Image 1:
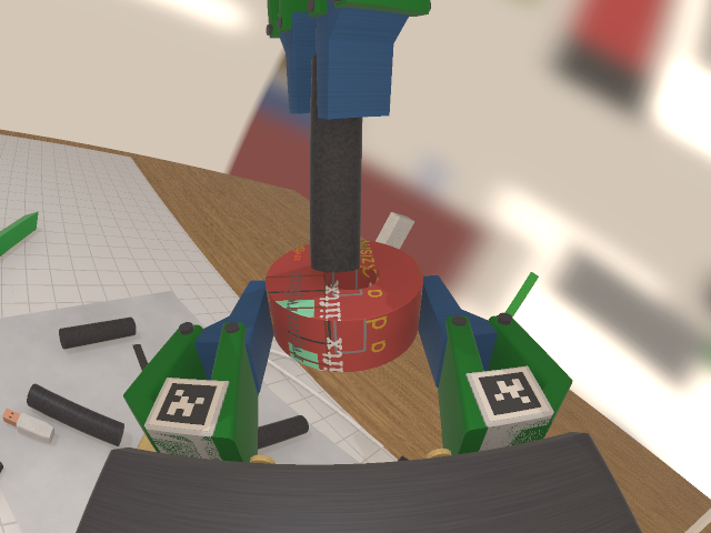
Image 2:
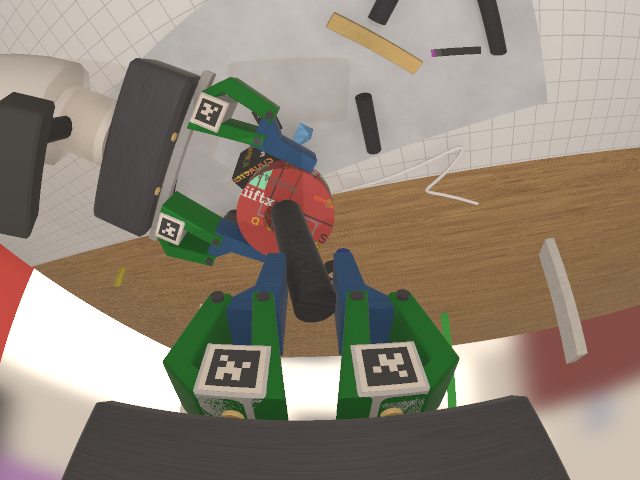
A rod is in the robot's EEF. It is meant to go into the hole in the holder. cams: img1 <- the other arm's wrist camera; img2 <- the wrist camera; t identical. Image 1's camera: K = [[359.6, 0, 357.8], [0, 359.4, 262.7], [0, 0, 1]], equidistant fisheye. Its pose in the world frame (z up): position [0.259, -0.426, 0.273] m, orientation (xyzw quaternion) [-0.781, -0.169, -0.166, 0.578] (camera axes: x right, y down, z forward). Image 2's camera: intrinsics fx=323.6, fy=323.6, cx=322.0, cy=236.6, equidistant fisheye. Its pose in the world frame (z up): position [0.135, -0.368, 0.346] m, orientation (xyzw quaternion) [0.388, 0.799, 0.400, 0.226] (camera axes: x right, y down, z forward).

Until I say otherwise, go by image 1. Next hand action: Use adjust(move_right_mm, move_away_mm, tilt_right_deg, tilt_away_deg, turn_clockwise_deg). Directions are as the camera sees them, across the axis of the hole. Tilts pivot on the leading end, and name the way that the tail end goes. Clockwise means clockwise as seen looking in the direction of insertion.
adjust(5.5, -1.7, -2, -15, 0)
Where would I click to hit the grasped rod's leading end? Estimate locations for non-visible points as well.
(335, 265)
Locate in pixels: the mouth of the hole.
(351, 274)
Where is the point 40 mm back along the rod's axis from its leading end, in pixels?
(335, 149)
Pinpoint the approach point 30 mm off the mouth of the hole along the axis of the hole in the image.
(350, 191)
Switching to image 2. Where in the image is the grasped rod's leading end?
(286, 213)
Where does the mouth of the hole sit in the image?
(279, 218)
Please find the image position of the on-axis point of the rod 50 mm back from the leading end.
(304, 271)
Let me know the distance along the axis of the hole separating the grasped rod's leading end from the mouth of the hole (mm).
2.8 mm
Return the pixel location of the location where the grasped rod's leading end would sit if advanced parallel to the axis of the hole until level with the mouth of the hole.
(286, 211)
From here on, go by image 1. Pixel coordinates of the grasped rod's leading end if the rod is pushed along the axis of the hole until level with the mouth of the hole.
(335, 272)
